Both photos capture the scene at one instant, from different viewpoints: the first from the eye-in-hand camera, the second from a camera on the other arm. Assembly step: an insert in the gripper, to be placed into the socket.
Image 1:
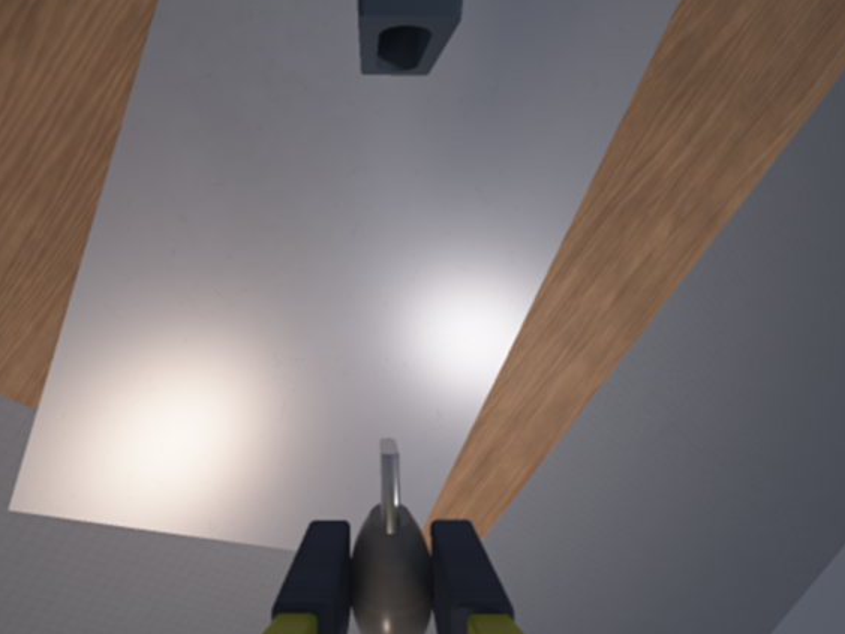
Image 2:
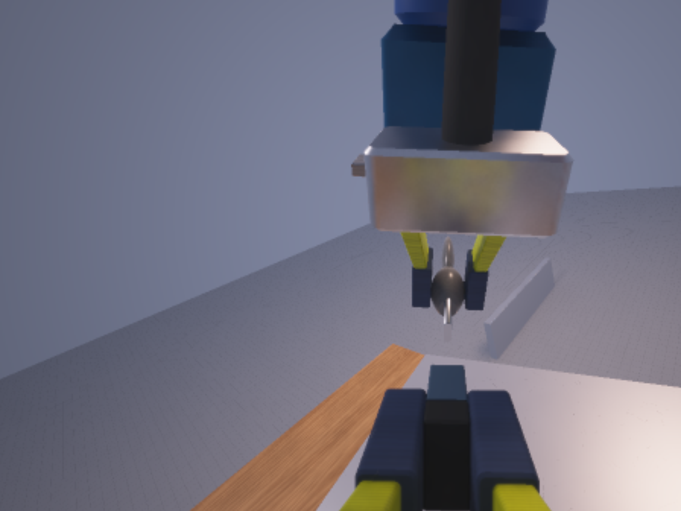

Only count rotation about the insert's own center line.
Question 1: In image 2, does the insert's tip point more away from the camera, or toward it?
Toward
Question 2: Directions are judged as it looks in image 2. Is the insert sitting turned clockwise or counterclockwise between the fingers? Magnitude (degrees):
2.8 deg counterclockwise
